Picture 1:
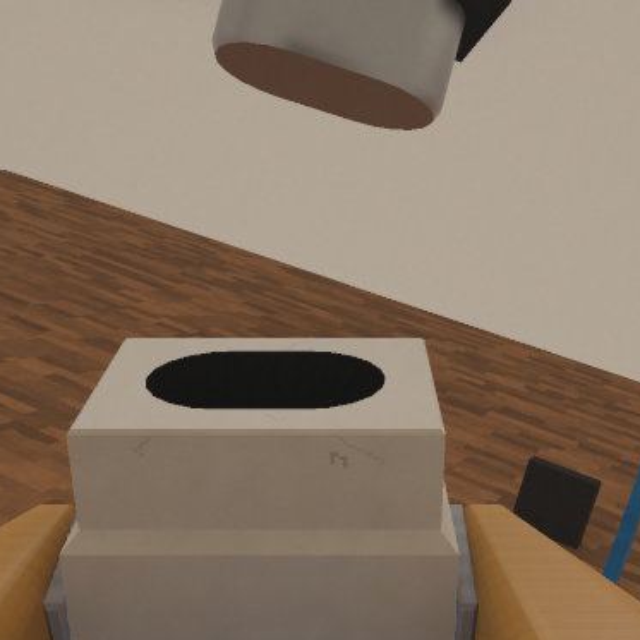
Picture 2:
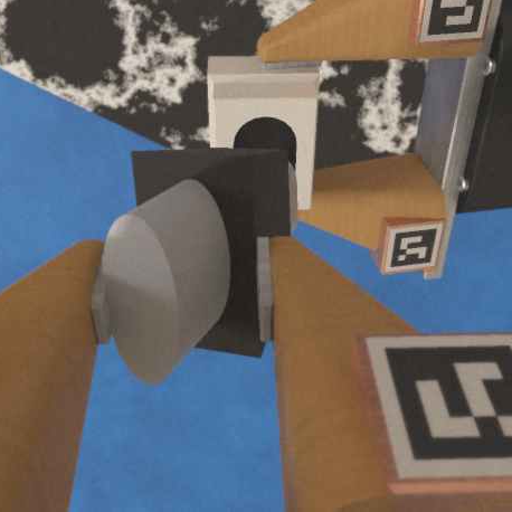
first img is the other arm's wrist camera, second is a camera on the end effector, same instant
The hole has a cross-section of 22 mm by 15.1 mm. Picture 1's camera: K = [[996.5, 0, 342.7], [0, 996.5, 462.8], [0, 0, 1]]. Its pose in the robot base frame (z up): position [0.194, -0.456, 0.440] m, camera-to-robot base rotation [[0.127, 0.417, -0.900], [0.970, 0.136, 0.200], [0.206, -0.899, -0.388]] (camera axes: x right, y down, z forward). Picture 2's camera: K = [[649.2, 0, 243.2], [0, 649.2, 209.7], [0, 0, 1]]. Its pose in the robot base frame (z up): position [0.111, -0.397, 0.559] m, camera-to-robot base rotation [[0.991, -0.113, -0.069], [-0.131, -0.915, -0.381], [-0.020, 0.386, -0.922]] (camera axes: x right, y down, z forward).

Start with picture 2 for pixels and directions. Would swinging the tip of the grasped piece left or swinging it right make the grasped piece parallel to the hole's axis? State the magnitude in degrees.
21° left
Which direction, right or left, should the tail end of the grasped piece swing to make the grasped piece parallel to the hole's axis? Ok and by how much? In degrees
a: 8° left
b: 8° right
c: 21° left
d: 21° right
d
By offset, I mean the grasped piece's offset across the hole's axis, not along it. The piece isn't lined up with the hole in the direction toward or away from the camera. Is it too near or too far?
Too near
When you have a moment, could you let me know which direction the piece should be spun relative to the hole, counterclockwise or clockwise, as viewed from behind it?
Clockwise
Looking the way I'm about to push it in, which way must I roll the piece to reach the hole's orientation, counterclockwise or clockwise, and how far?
Clockwise, 6°.
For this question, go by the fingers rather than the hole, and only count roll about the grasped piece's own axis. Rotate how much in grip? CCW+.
-3°
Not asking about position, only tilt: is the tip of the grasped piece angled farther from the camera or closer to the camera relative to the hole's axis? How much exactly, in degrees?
18° farther
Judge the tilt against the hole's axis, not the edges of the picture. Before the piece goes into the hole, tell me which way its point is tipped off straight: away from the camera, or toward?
Away
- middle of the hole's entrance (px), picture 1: [266, 378]
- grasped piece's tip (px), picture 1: [325, 89]
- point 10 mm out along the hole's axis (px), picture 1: [262, 271]
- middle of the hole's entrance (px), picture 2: [264, 158]
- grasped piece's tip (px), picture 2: [269, 195]
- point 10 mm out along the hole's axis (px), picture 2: [267, 180]
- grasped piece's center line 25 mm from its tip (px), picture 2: [220, 236]
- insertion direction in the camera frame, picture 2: [-0.02, -0.57, 0.82]
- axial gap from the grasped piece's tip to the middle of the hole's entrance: 25 mm
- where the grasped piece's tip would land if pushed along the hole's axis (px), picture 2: [263, 137]
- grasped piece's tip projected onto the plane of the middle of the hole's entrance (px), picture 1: [327, 376]
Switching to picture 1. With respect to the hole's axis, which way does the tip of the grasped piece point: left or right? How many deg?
16° left
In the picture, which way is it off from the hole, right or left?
right
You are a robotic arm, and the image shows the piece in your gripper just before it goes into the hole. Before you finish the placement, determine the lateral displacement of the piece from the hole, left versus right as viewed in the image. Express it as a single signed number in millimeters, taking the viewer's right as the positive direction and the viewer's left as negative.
+6 mm
